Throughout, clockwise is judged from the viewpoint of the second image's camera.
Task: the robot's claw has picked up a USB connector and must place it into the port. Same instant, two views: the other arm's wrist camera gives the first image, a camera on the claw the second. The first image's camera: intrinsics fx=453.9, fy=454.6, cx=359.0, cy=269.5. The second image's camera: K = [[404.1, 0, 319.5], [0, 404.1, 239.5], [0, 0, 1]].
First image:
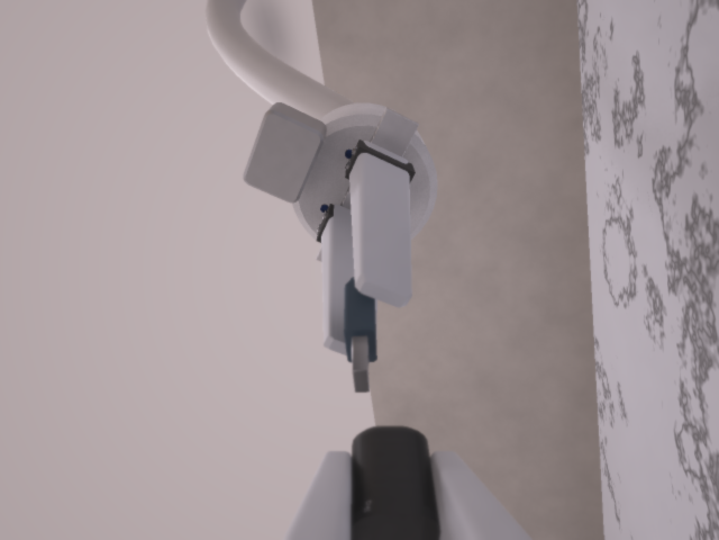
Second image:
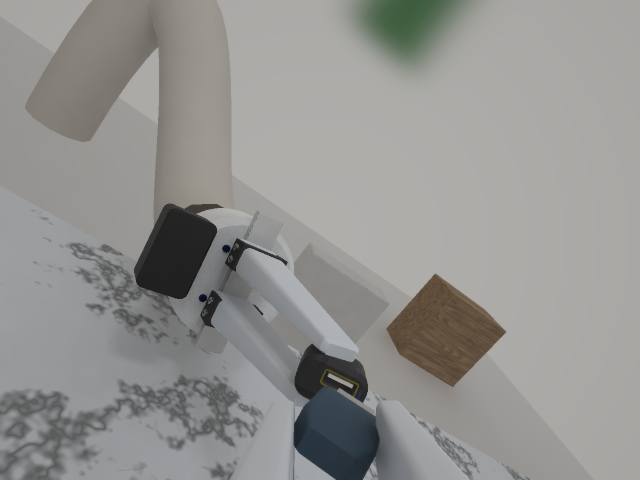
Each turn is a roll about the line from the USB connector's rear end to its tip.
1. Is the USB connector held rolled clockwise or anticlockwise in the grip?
clockwise
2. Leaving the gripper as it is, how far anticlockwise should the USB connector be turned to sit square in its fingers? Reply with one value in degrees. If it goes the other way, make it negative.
29
